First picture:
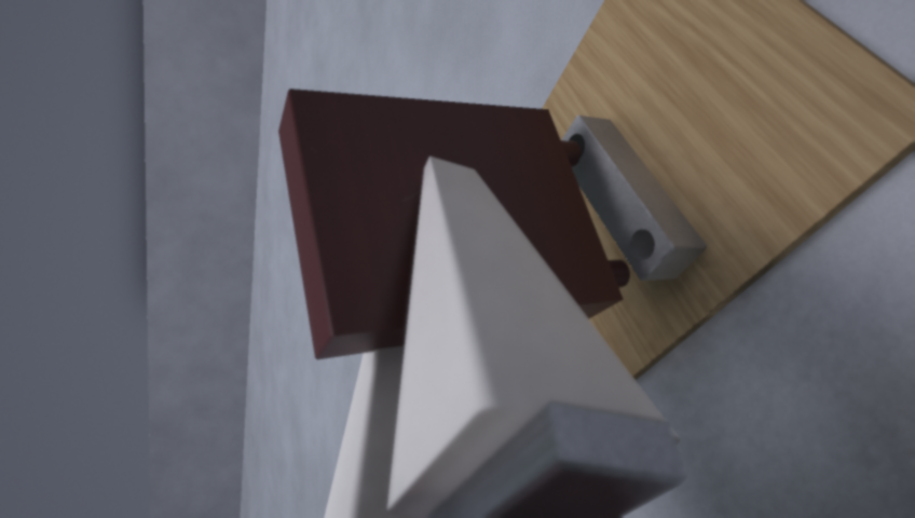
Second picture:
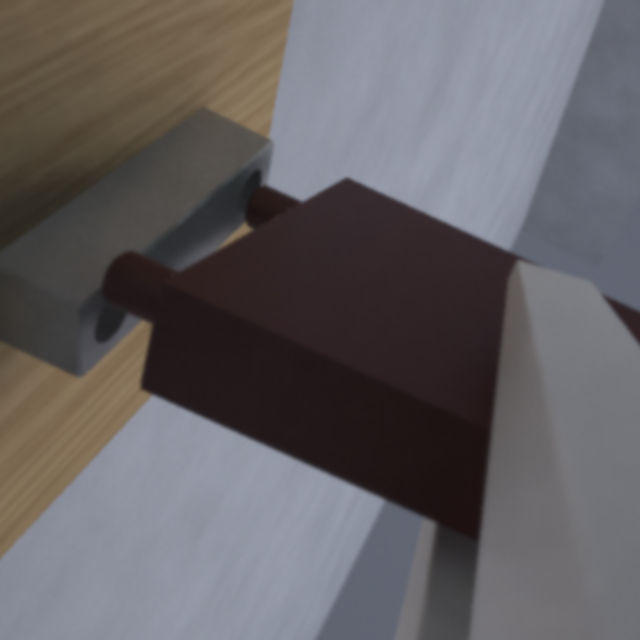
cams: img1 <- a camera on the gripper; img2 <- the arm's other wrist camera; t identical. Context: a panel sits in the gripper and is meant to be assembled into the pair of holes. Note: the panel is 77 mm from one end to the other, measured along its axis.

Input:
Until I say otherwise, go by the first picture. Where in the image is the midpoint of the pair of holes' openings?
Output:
(606, 192)
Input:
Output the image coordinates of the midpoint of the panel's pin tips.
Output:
(596, 210)
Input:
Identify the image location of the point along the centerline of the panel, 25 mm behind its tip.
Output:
(517, 213)
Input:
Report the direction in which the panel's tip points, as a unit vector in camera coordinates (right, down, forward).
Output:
[0.89, -0.05, 0.46]
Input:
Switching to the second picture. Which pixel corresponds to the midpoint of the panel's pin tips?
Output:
(194, 235)
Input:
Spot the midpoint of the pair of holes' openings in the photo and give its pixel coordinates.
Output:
(188, 247)
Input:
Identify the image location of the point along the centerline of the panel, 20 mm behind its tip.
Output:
(328, 297)
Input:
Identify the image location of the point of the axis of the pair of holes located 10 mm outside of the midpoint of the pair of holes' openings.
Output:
(253, 279)
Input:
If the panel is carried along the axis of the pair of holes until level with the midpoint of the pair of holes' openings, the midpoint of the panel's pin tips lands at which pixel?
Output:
(182, 230)
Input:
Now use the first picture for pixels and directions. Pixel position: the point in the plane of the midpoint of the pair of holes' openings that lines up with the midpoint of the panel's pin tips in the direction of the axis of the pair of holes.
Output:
(601, 211)
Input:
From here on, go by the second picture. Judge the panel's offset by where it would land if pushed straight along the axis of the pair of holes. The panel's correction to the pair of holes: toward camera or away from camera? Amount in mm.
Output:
Away from camera, 4.8 mm.
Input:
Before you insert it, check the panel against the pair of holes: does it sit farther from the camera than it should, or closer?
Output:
Closer
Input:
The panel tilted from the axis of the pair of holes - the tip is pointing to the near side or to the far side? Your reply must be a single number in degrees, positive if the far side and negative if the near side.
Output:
2
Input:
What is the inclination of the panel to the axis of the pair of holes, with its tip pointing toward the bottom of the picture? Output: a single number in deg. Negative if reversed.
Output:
1
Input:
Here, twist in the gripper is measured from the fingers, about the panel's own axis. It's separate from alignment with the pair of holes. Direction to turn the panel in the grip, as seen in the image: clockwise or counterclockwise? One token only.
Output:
counterclockwise
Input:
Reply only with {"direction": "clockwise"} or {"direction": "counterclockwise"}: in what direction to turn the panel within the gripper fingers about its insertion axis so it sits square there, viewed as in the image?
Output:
{"direction": "counterclockwise"}
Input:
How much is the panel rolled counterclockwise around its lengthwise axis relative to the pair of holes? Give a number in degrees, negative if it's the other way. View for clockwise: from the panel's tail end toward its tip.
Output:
-14
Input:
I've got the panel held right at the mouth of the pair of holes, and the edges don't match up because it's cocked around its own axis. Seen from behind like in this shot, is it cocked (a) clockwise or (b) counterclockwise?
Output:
a
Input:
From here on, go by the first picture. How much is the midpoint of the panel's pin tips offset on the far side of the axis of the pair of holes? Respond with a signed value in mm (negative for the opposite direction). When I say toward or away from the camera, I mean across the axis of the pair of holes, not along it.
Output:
1.5
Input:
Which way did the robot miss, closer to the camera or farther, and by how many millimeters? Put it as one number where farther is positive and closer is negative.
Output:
+1.5 mm
